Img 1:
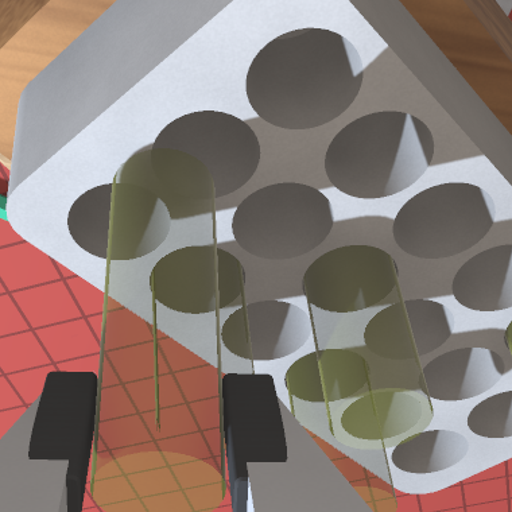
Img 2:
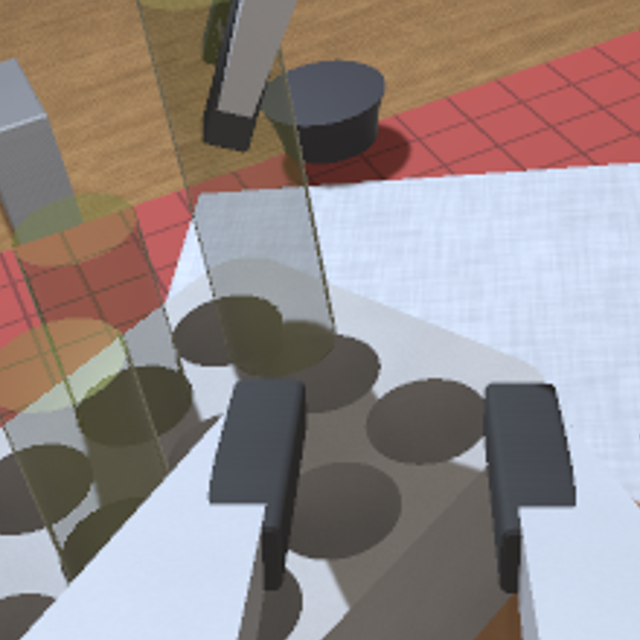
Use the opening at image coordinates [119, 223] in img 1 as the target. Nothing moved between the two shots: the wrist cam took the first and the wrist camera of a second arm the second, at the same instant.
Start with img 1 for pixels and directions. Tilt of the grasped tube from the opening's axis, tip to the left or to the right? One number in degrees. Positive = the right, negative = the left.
2.3
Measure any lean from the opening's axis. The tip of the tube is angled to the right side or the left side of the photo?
It is angled to the right side.
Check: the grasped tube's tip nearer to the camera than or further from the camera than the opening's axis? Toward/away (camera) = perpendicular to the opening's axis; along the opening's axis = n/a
nearer
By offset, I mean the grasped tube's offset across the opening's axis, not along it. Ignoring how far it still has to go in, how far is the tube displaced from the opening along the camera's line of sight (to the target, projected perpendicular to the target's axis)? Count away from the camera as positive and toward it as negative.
-13 mm
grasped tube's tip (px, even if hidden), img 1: [163, 187]
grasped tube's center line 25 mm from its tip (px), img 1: [162, 257]
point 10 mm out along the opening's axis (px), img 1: [119, 249]
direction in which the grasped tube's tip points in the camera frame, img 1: [0.00, -0.75, 0.66]
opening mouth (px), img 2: [227, 329]
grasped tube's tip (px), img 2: [283, 344]
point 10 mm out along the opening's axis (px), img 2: [218, 296]
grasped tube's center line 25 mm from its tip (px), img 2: [262, 255]
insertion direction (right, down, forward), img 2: [0.12, 0.76, 0.64]
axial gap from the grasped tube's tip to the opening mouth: 2 mm
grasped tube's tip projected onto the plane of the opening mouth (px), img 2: [284, 350]
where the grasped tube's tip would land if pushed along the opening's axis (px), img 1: [163, 183]
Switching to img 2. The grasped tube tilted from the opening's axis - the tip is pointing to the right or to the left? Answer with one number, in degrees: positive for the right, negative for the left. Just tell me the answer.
-0.5
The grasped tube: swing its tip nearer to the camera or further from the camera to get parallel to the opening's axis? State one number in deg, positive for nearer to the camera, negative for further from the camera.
-2.3
